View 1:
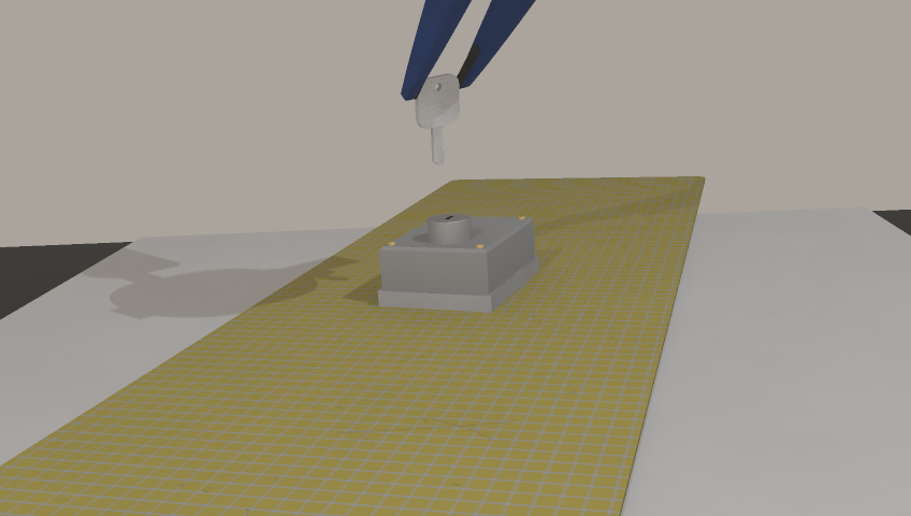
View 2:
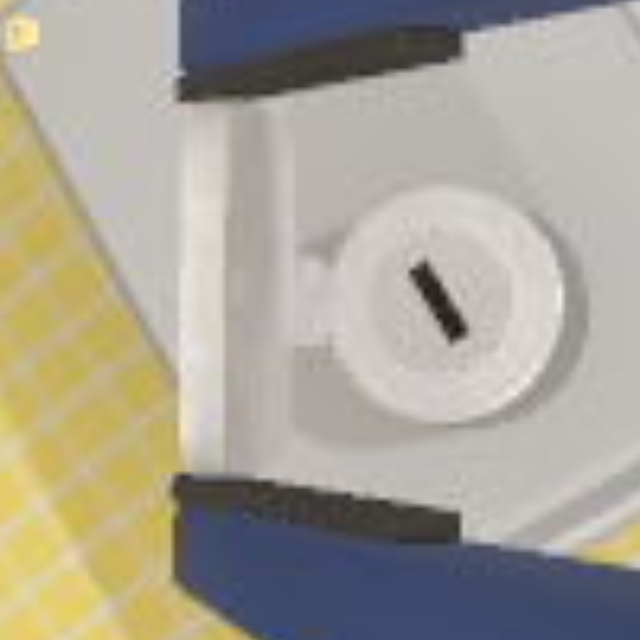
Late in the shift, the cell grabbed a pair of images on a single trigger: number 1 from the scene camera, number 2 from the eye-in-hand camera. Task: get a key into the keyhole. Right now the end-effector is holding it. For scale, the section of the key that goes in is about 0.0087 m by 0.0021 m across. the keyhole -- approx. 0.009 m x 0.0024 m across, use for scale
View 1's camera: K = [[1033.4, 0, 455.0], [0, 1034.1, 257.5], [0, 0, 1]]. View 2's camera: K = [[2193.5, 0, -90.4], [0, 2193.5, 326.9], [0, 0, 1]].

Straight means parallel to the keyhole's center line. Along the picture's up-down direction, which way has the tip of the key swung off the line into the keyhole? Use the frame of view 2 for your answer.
Upward
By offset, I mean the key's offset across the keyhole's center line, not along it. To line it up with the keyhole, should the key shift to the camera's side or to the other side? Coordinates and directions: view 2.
the camera's side
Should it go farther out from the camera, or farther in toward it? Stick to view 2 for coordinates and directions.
Farther in toward the camera, 1.4 mm.
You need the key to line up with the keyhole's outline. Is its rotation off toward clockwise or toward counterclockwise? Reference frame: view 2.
It's off toward clockwise.
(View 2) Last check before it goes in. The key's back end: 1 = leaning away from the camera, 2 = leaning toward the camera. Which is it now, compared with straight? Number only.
2
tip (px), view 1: (439, 164)
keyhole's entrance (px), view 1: (448, 217)
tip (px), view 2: (319, 297)
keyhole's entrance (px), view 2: (439, 302)
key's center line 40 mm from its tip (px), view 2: (230, 289)
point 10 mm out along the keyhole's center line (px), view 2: (410, 292)
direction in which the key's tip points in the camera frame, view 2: [0.34, 0.00, 0.94]
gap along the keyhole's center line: 30.3 mm
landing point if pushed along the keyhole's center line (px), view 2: (416, 326)
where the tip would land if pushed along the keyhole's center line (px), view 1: (443, 218)
